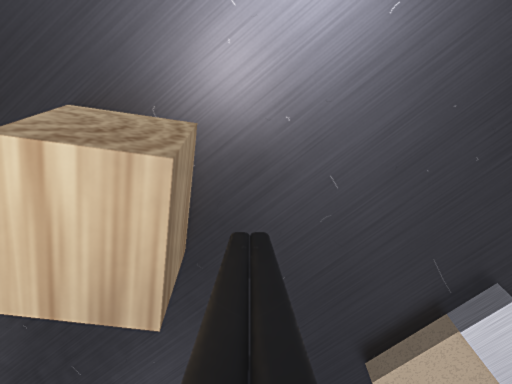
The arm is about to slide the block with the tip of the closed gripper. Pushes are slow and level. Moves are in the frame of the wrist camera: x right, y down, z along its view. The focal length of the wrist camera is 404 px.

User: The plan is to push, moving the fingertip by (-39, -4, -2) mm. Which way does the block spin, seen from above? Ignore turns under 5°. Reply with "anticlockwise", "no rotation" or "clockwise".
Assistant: no rotation

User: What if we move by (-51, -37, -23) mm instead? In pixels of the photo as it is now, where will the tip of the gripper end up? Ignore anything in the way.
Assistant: (54, 110)
